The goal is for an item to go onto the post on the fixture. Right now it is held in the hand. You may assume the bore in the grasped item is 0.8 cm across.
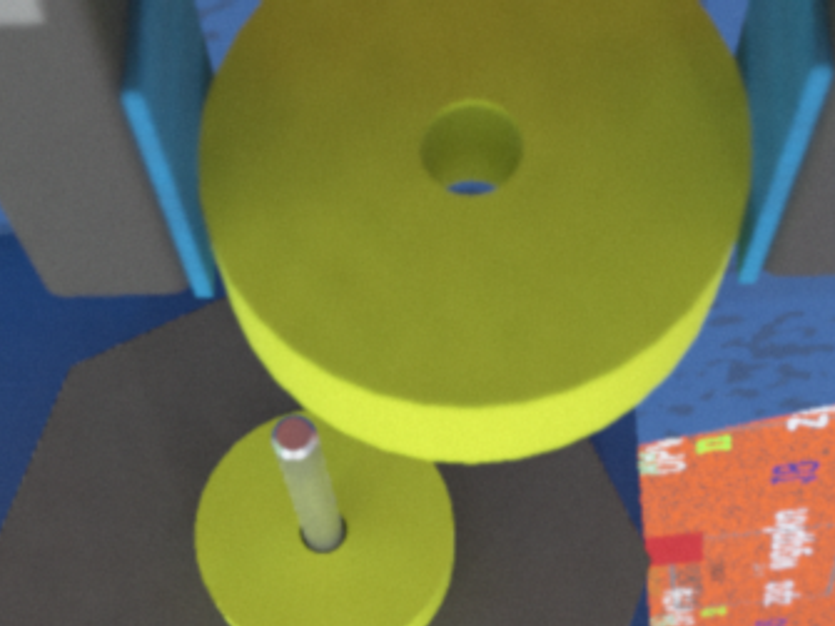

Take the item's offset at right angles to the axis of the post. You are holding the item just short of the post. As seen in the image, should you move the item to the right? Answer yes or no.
No

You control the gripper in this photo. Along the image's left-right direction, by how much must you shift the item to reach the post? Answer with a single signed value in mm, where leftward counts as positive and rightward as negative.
+21.8 mm

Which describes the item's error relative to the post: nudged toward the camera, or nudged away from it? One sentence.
It's nudged toward the camera.
